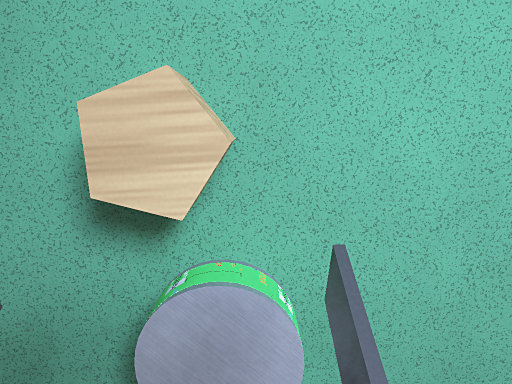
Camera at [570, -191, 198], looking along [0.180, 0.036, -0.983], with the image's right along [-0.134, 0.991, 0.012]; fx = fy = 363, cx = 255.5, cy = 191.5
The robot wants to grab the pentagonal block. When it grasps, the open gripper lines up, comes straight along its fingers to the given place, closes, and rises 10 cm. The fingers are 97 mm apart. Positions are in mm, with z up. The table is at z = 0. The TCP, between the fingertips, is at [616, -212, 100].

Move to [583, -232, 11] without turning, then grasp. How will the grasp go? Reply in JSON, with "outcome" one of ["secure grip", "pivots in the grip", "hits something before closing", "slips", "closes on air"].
{"outcome": "secure grip"}

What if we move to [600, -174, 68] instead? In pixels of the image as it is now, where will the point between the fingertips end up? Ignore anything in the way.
[286, 214]

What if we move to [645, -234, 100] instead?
[77, 357]

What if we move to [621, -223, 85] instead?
[135, 267]

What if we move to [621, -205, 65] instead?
[199, 253]

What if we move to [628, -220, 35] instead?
[173, 240]

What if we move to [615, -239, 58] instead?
[117, 223]

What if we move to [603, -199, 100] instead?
[207, 238]

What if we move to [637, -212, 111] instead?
[140, 368]
